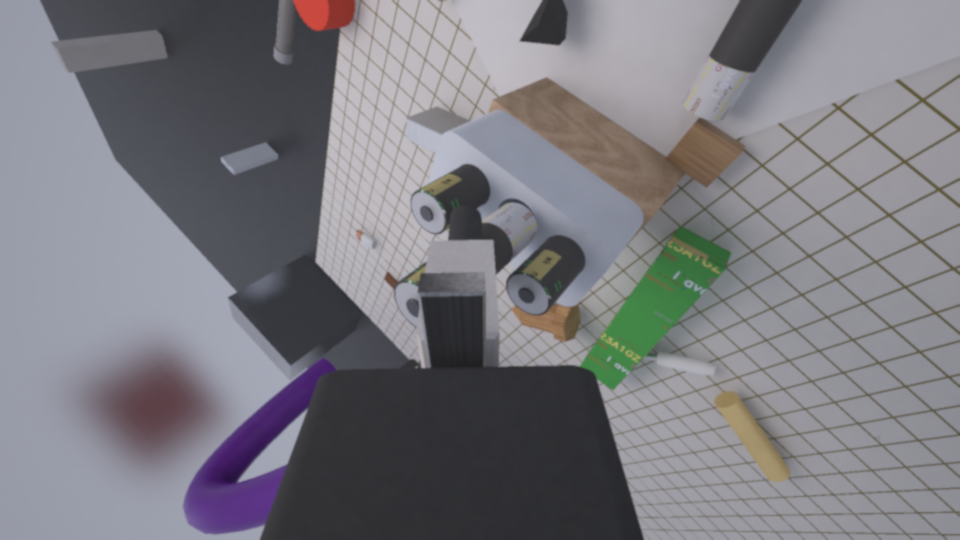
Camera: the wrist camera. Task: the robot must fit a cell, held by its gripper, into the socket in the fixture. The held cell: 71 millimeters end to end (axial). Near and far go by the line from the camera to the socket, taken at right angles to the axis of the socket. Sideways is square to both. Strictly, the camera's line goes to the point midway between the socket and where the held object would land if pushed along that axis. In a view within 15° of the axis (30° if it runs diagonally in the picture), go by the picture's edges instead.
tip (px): [517, 224]
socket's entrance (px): [516, 219]
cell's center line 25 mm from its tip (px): [488, 248]
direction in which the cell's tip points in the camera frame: [0.55, -0.48, 0.69]
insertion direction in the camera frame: [0.59, -0.51, 0.63]
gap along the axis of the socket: 2.9 mm
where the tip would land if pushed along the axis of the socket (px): [520, 221]
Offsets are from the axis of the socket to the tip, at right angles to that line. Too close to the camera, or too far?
Too close.
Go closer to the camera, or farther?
Farther.
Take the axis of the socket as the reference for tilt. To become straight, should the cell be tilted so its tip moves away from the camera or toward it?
It should be tilted so its tip moves toward the camera.
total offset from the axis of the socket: 2.2 mm
